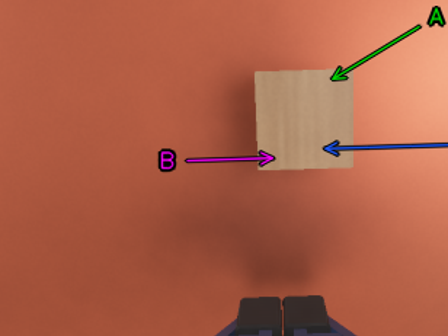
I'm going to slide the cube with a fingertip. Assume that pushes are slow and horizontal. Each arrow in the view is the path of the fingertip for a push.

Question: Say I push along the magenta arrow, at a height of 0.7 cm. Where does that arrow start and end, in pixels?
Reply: From (186, 160) to (272, 158)

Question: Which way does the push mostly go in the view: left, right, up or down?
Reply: right

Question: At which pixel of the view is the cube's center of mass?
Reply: (302, 118)

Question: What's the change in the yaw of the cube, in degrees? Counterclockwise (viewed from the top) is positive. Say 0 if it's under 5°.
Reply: 42
